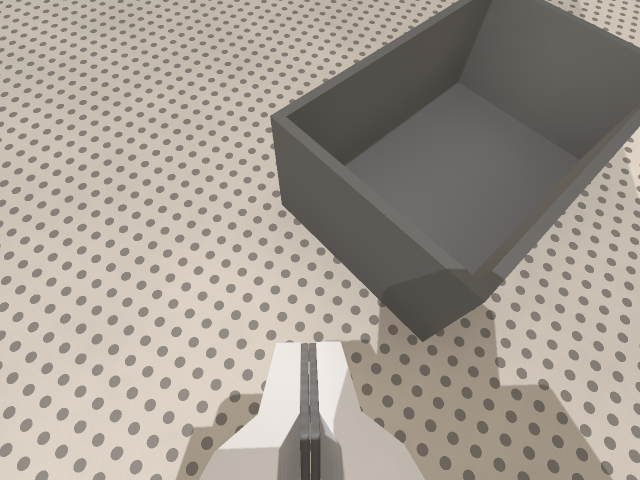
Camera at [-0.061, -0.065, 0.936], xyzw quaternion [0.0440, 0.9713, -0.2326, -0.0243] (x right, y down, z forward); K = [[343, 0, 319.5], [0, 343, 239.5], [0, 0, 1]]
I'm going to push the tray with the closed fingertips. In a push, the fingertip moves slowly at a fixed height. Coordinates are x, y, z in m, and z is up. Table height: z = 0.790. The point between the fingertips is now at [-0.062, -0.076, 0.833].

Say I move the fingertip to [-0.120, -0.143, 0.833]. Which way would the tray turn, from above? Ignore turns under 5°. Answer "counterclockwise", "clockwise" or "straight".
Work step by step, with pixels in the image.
The push goes from [309, 370] to [443, 170].
In the image, it goes mostly up.
The center of mass is at [457, 155]. Projected to the push's height, it's at [475, 122].
The push's line passes through the center of mass.
Pushing up, through the center of mass, slides it with almost no turn.
Answer: straight

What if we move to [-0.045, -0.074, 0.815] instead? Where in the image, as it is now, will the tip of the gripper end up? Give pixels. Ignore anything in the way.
[256, 388]

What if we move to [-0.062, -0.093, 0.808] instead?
[305, 327]

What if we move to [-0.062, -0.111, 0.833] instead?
[300, 256]

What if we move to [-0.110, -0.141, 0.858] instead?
[442, 124]
